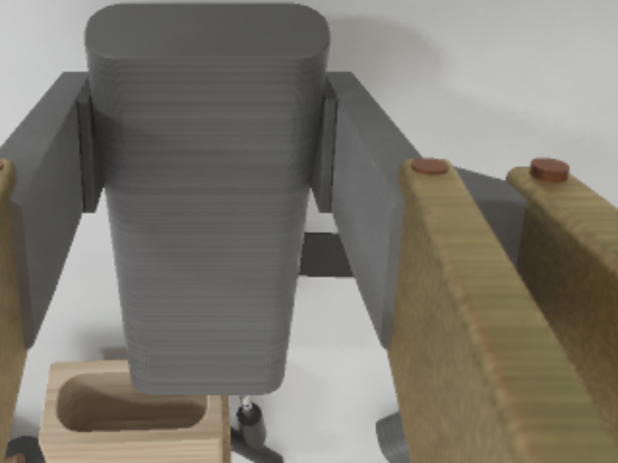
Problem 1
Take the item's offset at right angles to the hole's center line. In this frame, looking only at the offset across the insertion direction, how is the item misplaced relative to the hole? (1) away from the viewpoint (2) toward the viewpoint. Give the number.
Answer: 2

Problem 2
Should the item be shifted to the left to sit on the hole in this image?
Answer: Yes
